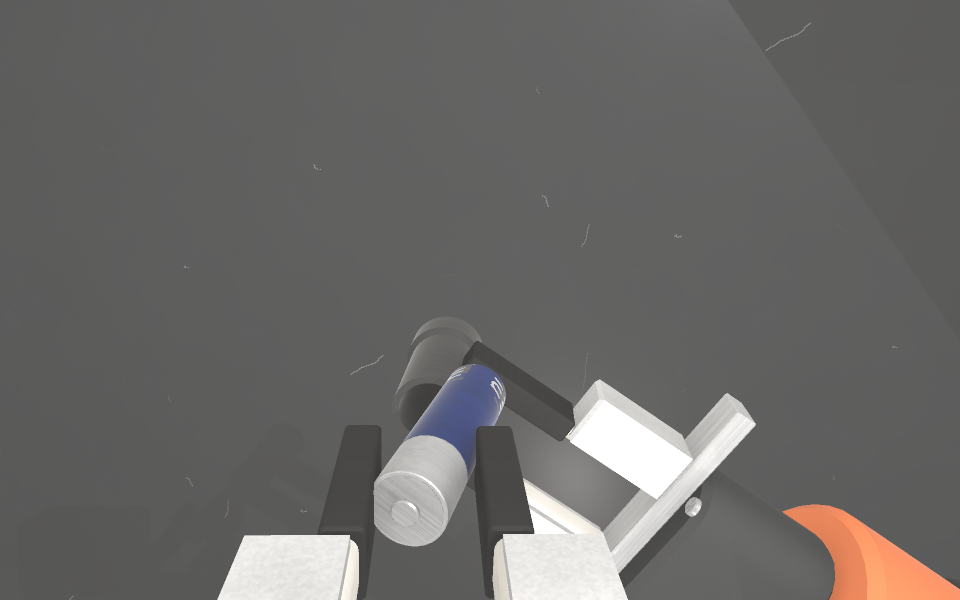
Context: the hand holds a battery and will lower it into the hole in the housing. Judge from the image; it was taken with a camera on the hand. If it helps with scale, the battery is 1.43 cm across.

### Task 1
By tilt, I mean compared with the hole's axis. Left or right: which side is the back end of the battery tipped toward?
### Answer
Left
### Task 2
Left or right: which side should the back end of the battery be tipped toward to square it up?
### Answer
Right
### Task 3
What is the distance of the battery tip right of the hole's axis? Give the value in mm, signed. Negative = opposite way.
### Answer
10.0
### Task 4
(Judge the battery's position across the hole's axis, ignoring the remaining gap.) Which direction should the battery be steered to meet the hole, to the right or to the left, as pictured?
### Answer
It should be steered to the left.
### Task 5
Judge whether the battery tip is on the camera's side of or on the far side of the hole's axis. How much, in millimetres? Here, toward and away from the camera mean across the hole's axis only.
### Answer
camera's side, 12.4 mm
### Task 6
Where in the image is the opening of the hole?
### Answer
(429, 411)
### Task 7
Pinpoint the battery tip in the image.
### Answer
(476, 392)
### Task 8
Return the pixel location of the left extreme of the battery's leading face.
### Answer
(447, 382)
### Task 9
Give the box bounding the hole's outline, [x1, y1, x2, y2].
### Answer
[398, 383, 459, 439]
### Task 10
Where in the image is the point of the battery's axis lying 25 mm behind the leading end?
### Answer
(447, 441)
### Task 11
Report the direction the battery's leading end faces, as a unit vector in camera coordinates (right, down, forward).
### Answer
[0.23, -0.27, 0.93]
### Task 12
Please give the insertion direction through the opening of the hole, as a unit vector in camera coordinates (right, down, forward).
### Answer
[0.06, -0.29, 0.95]
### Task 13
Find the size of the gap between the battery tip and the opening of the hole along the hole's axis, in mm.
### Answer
9.1 mm
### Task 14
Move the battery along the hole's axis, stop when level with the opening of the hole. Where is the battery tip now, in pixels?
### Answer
(478, 376)
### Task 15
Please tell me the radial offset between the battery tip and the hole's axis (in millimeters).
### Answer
16.0 mm
